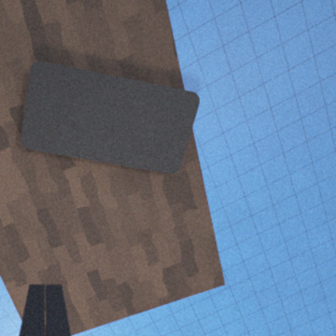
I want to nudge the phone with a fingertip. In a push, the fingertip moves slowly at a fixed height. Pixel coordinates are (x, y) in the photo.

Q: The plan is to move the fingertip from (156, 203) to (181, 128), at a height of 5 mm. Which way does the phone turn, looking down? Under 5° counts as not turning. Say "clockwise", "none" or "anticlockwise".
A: anticlockwise
